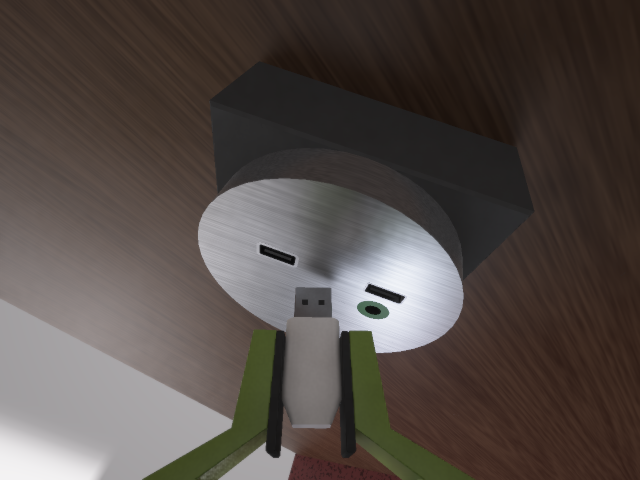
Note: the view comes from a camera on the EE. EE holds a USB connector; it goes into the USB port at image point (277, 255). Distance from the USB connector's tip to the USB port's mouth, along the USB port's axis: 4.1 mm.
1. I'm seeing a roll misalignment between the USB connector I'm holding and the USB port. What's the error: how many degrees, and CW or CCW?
10° CCW
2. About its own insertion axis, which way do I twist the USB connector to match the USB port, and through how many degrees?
Clockwise, through 10 degrees.
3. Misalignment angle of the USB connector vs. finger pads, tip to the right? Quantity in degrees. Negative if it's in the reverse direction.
0
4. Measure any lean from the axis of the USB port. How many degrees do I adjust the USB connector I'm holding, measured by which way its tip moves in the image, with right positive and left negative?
17°
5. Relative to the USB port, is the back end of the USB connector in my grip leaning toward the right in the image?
Yes
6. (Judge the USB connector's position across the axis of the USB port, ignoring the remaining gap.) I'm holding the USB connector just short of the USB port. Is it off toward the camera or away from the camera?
It's off away from the camera.
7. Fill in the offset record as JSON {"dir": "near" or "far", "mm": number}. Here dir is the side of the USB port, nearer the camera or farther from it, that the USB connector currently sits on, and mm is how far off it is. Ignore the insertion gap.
{"dir": "far", "mm": 5}
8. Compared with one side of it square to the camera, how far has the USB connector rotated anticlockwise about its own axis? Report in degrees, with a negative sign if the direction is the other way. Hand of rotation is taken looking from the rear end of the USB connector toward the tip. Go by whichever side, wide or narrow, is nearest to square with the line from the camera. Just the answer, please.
0
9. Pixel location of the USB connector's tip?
(313, 290)
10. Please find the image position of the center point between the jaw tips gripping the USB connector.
(312, 340)
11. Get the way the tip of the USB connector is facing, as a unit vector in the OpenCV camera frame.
[0.00, -0.77, 0.63]
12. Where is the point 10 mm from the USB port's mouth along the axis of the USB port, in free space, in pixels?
(265, 278)
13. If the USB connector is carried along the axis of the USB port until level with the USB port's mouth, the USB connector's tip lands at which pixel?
(316, 280)
